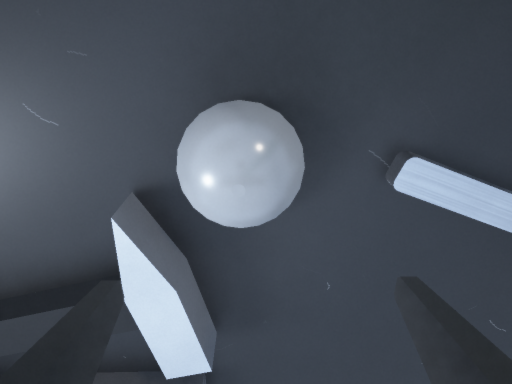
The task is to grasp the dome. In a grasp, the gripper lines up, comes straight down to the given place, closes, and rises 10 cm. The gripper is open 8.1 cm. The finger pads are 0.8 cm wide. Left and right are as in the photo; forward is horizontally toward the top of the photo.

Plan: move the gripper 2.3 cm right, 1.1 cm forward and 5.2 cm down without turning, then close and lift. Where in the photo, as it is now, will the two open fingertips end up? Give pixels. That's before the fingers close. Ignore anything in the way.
(216, 184) and (406, 182)

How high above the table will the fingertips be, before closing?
2.2 cm

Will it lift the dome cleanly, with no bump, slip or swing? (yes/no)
no
